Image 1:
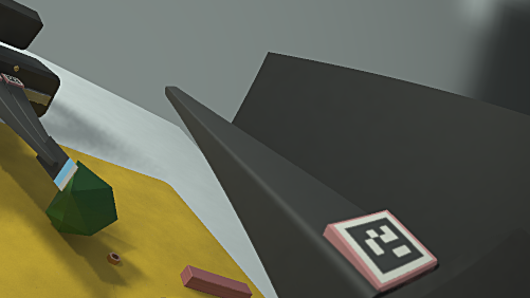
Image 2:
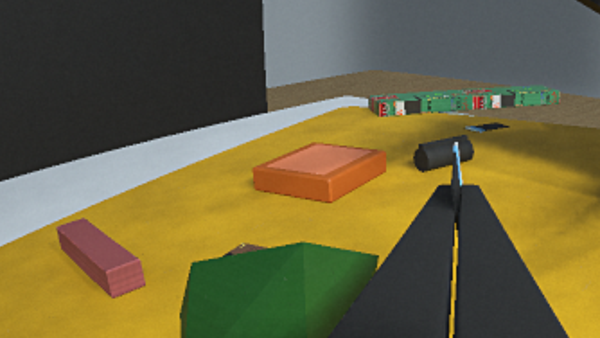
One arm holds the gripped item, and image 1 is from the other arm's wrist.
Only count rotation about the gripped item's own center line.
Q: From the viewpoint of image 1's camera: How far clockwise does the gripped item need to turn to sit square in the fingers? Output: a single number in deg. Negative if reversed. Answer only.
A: -7
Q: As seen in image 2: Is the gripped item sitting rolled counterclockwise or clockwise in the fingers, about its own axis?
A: Counterclockwise
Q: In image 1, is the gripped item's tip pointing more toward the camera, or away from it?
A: Toward
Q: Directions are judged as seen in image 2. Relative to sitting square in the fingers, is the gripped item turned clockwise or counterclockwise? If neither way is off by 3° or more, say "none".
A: Counterclockwise
